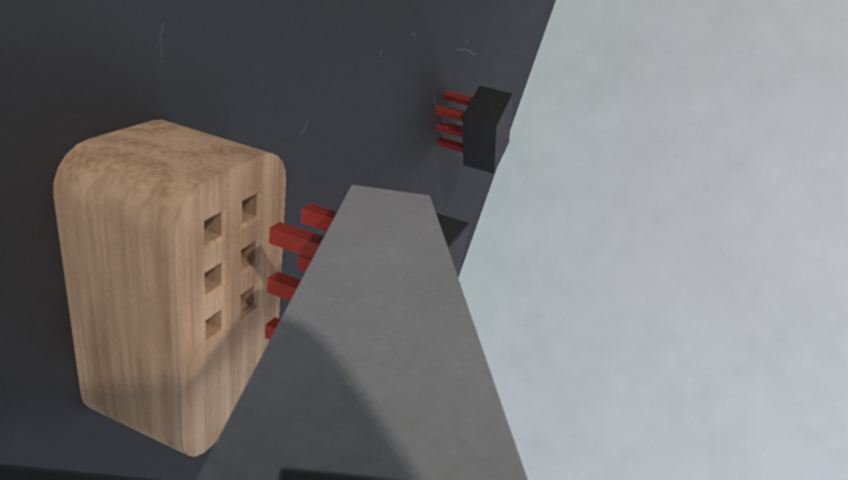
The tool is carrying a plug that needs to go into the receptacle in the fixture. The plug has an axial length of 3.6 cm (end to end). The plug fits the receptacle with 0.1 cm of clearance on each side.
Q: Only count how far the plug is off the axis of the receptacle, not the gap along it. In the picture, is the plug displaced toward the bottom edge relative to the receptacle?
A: No
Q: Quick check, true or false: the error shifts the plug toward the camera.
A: False
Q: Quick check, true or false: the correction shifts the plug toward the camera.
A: True
